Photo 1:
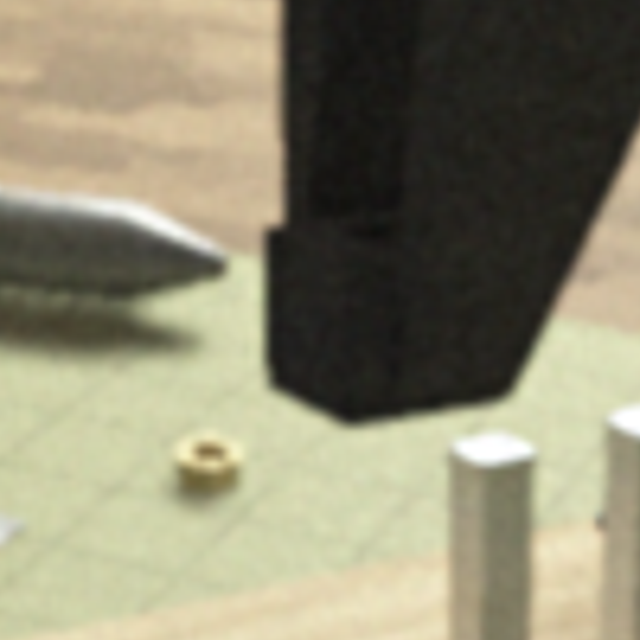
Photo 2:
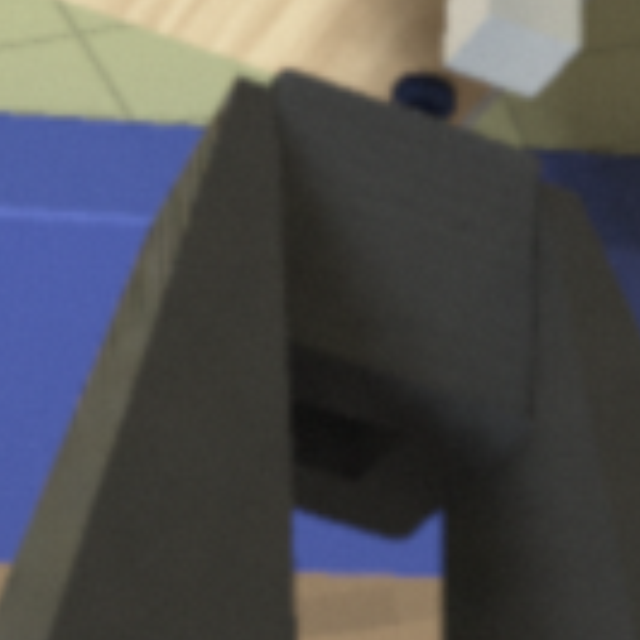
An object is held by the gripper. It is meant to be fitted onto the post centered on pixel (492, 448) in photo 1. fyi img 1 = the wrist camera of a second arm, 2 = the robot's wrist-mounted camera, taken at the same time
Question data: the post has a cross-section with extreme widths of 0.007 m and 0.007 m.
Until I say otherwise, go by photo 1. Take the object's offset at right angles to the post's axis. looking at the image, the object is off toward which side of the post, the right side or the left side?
the left side
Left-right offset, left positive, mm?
12 mm
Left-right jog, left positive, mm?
-12 mm
